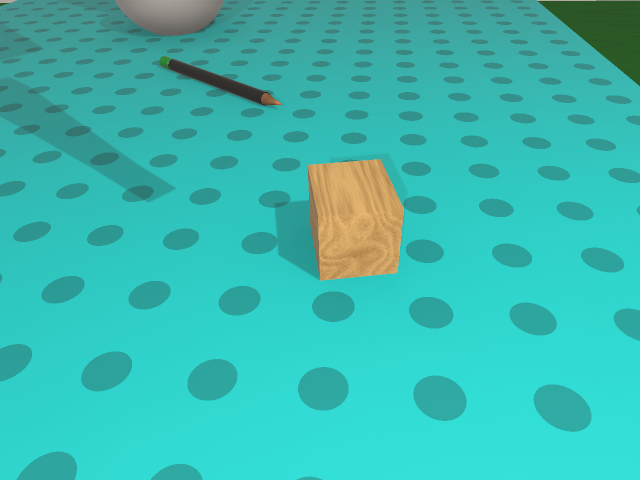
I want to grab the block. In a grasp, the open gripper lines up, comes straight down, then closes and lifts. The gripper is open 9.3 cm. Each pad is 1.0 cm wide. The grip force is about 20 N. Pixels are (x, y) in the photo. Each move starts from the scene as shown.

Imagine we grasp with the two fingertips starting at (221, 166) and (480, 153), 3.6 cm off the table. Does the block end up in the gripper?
No.

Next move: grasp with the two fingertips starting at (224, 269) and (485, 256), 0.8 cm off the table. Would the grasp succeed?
Yes

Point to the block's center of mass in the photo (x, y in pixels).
(351, 217)

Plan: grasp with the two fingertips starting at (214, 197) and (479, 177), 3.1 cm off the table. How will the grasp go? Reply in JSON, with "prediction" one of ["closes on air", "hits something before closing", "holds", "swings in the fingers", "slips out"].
{"prediction": "closes on air"}

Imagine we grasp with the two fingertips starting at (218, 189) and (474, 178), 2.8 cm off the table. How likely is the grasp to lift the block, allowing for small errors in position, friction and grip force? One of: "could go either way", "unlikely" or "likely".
could go either way

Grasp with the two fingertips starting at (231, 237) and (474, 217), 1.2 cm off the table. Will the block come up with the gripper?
Yes

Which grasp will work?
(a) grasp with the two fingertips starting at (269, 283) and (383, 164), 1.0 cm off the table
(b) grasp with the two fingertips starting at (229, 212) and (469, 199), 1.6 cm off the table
(b)

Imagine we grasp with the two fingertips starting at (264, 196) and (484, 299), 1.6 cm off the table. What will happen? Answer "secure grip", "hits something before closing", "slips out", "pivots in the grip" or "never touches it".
slips out

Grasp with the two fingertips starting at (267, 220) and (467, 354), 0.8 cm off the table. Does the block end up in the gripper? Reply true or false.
false

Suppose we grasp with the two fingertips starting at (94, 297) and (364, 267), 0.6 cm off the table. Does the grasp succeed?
No
